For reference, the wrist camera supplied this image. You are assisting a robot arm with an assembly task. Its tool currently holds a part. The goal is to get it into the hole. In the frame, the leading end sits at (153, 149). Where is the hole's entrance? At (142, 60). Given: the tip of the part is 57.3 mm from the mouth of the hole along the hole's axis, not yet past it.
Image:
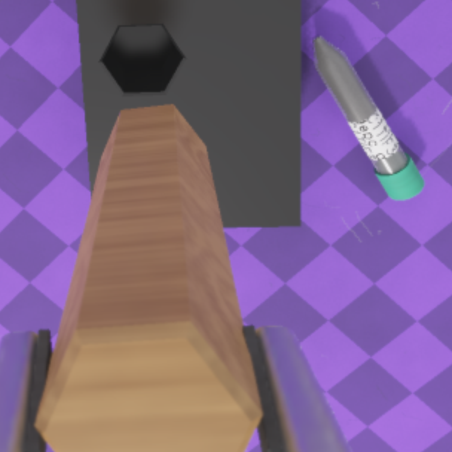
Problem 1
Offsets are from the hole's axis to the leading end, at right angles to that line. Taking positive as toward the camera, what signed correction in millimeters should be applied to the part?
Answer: +3 mm
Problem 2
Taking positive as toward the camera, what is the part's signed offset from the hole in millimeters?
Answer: -3 mm
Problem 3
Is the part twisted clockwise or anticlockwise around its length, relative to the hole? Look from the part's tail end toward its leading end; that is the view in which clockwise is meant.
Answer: Anticlockwise
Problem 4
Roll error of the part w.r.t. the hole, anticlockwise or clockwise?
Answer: Anticlockwise
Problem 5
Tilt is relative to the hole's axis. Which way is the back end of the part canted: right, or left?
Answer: It's canted left.
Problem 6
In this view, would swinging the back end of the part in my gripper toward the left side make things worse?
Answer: Yes
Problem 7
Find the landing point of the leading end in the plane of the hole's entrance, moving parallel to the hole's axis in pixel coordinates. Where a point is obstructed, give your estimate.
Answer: (147, 67)
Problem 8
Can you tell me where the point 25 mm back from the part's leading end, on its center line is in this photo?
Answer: (152, 184)
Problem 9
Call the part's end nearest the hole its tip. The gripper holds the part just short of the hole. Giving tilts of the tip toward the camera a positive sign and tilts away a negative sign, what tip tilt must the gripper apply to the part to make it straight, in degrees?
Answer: +10.1°
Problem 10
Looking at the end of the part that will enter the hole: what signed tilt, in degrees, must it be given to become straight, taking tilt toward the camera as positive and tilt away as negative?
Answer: 10.1°
